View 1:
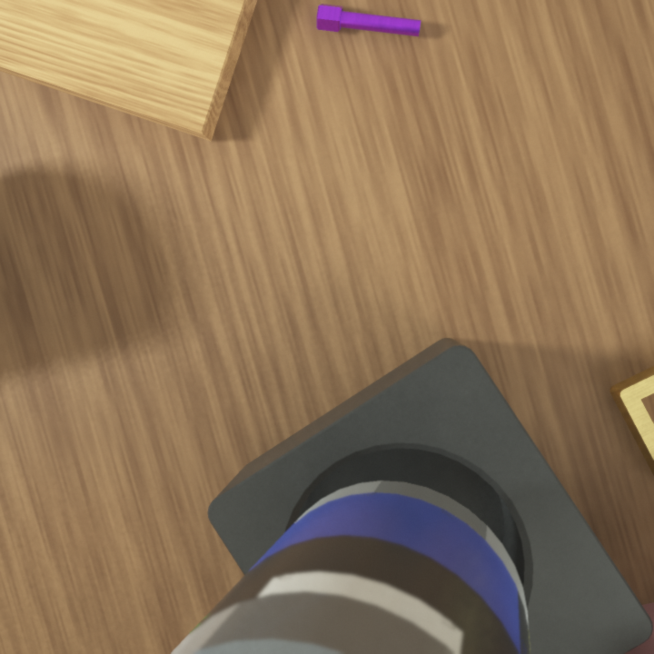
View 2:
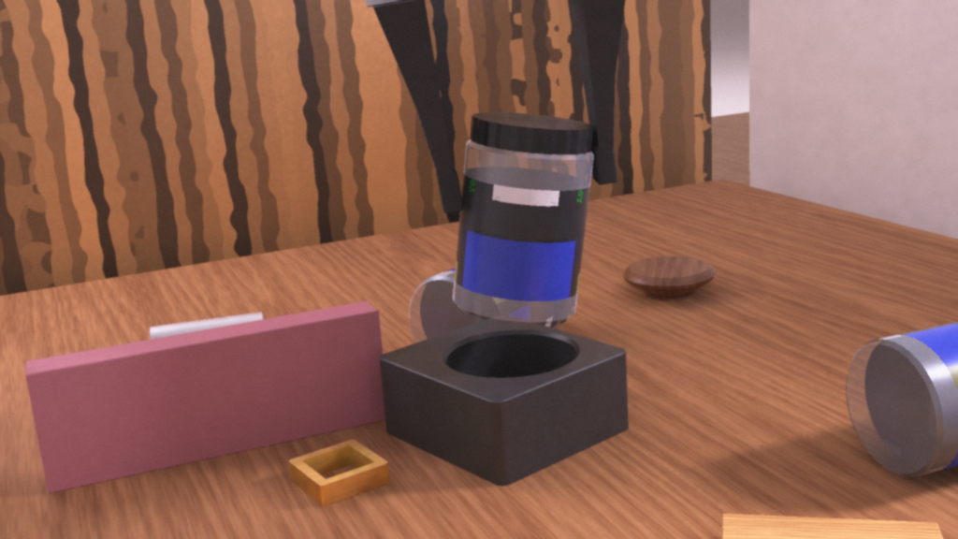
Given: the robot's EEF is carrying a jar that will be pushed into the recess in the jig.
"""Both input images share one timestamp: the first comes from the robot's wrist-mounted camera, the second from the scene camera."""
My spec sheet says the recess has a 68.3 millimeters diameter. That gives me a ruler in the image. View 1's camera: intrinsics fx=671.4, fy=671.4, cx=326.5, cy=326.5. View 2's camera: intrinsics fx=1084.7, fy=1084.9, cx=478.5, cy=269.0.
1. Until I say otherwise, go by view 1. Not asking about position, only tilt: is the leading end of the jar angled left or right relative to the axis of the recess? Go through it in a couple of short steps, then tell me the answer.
Leading end at x=394, y=605
20 mm back along its center line: x=380, y=644
If it were straight, that would be at x=394, y=645
The difference has a component of 14.3 px left
At about 4.51 px/mm, that's 14.3 / 4.51 = 3.2 mm
Its rear end leans asin(3.2 / 20) = 9° that way, so its leading end points right
So: right

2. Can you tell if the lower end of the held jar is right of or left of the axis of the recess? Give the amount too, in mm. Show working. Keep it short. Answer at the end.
Leading end at x=394, y=605, recess at x=404, y=567
Gap along the axis ≈ 24.8 mm
Pushed straight in, it lands at x=394, y=566
Its miss has a component of 10.2 px left
Scale that way ≈ 3.49 px/mm
Offset = 10.2 / 3.49 = 2.9 mm
So: 2.9 mm left

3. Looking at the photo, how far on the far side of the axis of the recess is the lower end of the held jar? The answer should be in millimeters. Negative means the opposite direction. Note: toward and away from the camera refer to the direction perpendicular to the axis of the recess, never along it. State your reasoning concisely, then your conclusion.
View 1: leading end at x=394, y=605, recess at x=404, y=567
View 2: leading end at x=513, y=307, recess at x=511, y=352
Let g be the gap along the axis, d the offset away from view 1's camera, and s the offset to the right in view 1
s ≈ -2.9 mm
In view 1 it looks 8.9 mm out along the axis: 0.37 g + 0.93 d + 0.02 s = 8.9
In view 2 it looks 23.4 mm out along the axis: 0.94 g + 0.34 d - 0.05 s = 23.4
Solving: g = 24.8 mm, d = -0.2 mm
So: -0.2

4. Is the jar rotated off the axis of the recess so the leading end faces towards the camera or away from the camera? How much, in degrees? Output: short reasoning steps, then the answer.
Leading end at x=394, y=605
20 mm back along its center line: x=380, y=644
If it were straight, that would be at x=394, y=645
The difference has a component of 0.0 px towards the camera
At about 4.42 px/mm, that's 0.0 / 4.42 = 0.0 mm
Its rear end leans asin(0.0 / 20) = 0° that way
So: 0°
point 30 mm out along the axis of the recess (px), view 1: x=406, y=615
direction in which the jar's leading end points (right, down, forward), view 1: [0.26, -0.04, 0.97]
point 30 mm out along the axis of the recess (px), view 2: x=507, y=298
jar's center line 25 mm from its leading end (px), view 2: x=518, y=260
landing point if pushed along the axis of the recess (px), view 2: x=516, y=351

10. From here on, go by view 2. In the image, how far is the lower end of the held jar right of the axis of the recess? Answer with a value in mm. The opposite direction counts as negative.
+2.9
